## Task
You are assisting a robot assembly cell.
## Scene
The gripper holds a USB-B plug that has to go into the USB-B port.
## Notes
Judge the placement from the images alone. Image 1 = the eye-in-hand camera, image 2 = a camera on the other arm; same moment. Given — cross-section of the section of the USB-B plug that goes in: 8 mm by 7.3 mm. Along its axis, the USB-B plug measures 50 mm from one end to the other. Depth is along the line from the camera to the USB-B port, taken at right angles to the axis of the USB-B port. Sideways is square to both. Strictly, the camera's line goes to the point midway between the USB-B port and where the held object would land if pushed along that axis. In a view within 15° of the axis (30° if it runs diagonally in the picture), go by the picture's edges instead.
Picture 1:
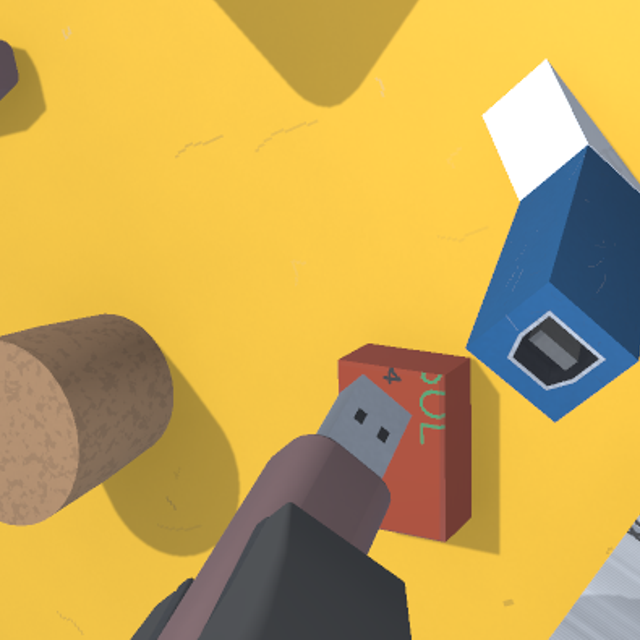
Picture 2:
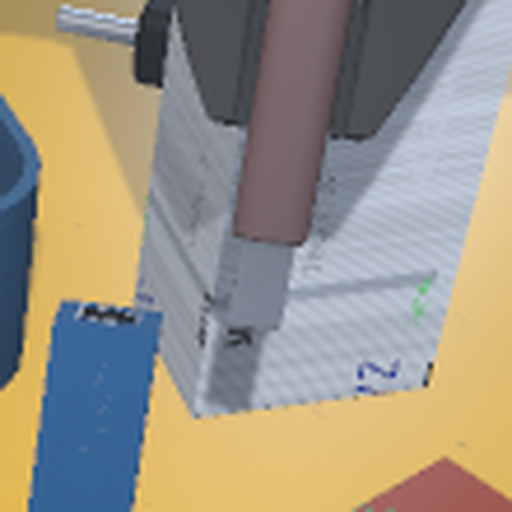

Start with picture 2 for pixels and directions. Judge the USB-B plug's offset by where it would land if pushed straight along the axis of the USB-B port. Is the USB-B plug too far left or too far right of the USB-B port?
right

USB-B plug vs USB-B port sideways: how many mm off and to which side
20.1 mm, right

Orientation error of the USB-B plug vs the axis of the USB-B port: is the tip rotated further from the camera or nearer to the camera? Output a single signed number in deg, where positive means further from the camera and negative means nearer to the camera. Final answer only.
2

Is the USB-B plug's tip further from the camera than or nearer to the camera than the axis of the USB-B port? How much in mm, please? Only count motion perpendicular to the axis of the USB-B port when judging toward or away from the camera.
11.0 mm nearer

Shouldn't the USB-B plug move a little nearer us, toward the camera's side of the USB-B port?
No
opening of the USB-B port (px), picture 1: (552, 354)
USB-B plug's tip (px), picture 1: (369, 408)
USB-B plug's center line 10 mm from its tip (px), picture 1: (337, 467)
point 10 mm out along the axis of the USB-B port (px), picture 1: (538, 411)
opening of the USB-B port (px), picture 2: (109, 315)
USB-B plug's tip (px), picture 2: (254, 322)
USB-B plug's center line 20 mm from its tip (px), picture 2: (280, 173)
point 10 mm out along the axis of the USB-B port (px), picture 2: (119, 245)
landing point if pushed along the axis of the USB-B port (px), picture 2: (249, 350)
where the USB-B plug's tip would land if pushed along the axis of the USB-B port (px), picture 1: (379, 387)
